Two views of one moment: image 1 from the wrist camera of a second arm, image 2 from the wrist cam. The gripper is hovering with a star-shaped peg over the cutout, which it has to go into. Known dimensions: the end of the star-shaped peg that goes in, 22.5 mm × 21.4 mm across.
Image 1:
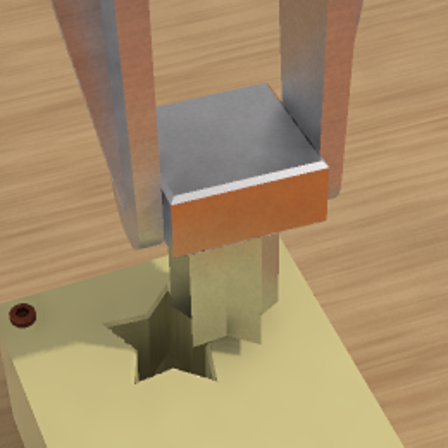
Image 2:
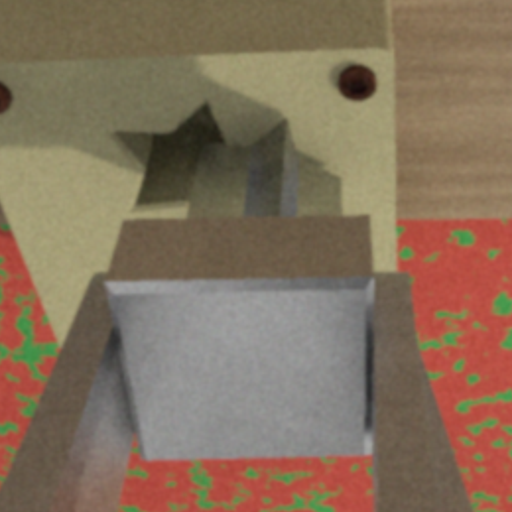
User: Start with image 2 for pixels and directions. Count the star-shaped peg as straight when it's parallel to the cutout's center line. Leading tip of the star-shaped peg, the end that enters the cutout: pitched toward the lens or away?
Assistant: Away

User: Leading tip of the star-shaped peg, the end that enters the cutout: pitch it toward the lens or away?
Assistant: Toward the lens
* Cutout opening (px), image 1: [170, 337]
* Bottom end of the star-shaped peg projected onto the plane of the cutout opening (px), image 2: [267, 169]

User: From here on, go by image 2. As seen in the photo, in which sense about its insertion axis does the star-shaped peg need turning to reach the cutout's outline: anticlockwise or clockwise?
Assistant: anticlockwise

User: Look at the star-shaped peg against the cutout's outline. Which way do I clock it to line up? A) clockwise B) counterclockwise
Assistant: B
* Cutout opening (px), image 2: [192, 170]
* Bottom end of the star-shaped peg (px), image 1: [225, 314]
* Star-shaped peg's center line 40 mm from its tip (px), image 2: [250, 359]
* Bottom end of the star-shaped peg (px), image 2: [266, 179]
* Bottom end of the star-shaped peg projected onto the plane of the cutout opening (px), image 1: [225, 322]

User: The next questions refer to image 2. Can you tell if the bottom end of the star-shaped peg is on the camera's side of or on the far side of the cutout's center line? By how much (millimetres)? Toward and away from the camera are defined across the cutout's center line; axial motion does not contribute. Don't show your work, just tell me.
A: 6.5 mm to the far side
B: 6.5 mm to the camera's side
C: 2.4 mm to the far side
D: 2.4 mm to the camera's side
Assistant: D
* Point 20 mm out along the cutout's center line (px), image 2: [176, 262]
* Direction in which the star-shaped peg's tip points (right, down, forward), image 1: [0.04, 0.68, 0.73]
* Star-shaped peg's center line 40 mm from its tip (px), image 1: [222, 153]
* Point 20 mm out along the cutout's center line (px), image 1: [169, 272]

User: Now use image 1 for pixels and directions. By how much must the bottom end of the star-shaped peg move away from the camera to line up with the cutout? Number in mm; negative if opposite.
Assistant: -4.2
